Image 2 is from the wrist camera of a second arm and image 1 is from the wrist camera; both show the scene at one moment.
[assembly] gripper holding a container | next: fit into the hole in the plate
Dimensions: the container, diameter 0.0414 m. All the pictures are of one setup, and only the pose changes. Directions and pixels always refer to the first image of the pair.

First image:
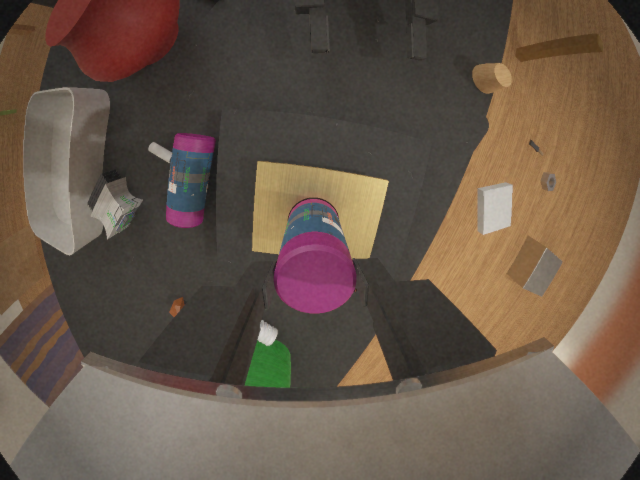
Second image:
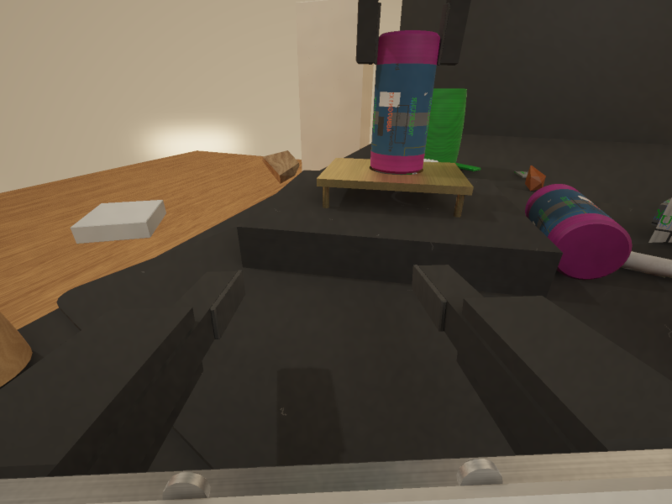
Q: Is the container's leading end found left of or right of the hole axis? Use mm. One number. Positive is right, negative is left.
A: 0.0
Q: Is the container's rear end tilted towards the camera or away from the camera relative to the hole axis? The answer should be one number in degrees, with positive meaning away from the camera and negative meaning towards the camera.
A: 0
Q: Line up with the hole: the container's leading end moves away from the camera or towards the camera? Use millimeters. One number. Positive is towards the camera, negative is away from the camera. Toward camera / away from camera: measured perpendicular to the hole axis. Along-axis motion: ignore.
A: 0.0
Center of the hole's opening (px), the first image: [313, 222]

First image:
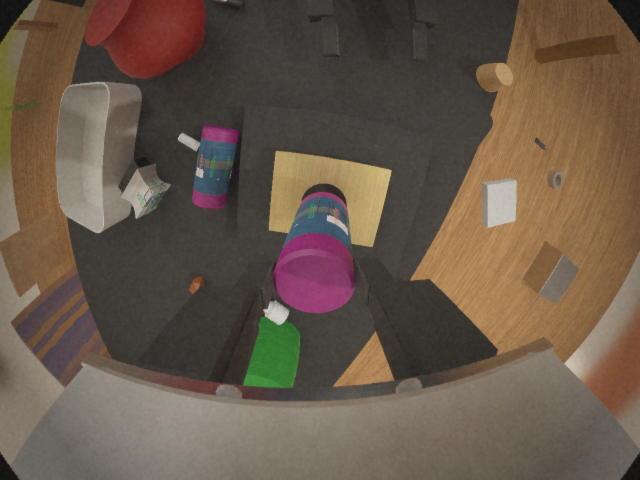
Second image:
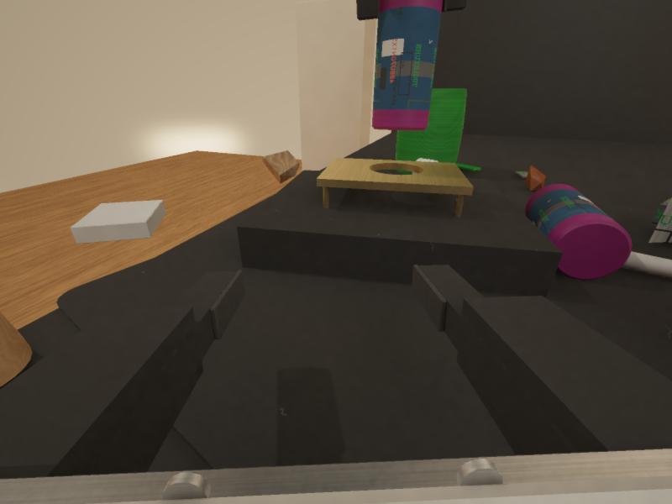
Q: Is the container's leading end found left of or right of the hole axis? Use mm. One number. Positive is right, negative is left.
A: +0.5
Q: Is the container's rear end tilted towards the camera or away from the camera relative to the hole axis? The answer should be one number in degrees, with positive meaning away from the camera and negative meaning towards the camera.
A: +5
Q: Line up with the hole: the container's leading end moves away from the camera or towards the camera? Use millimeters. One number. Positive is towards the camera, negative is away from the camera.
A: -0.4
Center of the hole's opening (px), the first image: [323, 205]

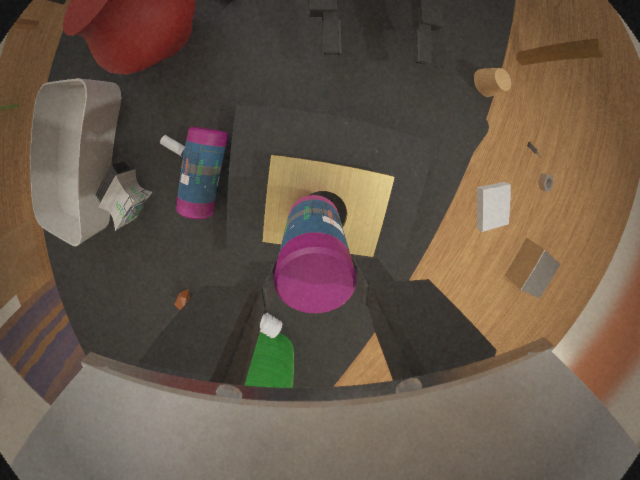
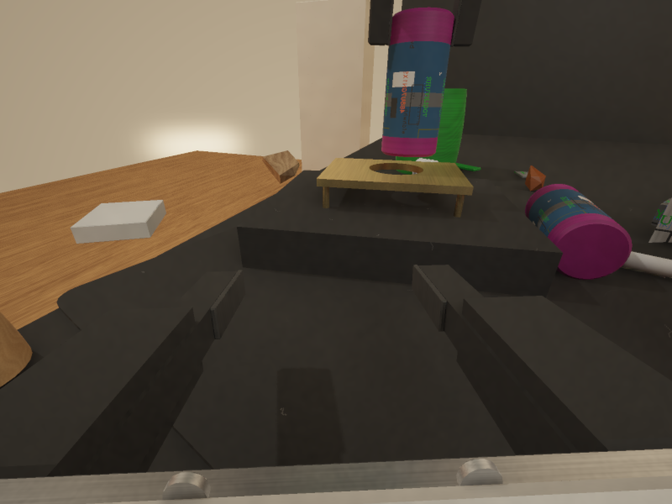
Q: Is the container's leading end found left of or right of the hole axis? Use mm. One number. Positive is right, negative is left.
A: -8.0
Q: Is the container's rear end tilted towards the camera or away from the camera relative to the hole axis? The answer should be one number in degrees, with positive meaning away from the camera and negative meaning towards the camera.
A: +3
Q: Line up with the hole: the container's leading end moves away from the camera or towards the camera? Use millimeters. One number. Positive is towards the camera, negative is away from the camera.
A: -1.3
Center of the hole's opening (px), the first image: [322, 215]

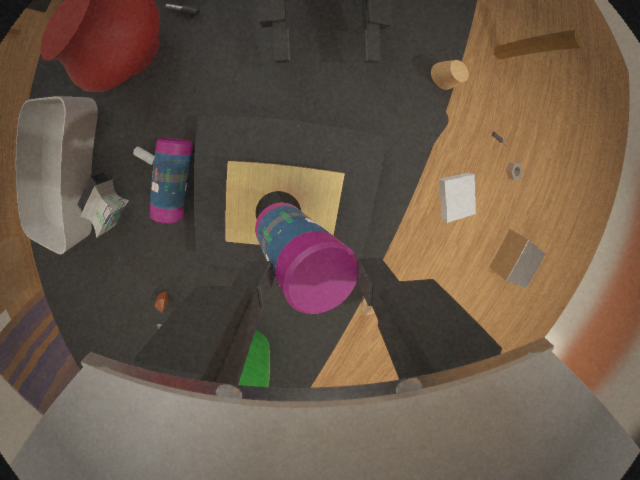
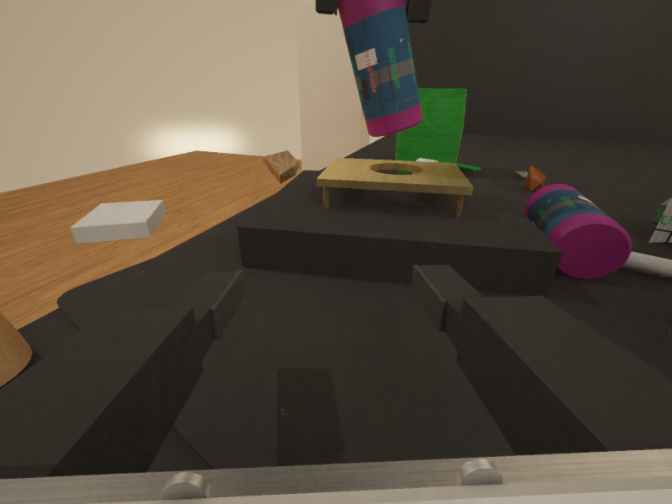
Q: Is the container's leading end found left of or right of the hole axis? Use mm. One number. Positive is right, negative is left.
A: +3.3
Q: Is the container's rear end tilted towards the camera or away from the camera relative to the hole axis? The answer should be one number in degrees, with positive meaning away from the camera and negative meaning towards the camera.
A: -5
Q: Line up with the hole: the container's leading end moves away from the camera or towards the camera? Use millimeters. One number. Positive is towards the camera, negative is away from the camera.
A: +1.5
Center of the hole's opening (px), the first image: [278, 213]

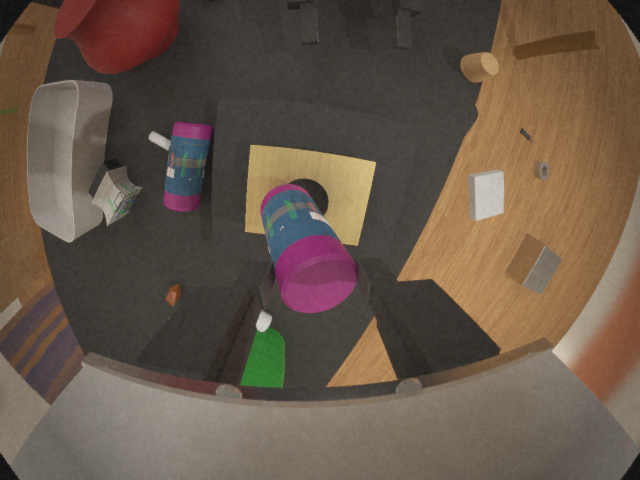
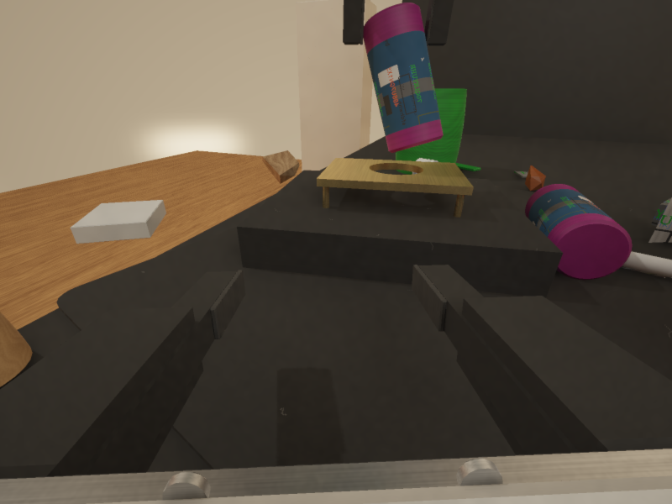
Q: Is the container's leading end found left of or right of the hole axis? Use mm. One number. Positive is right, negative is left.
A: -13.3
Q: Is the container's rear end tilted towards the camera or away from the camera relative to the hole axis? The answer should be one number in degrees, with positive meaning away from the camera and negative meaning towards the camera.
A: +8
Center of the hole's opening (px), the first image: [303, 203]
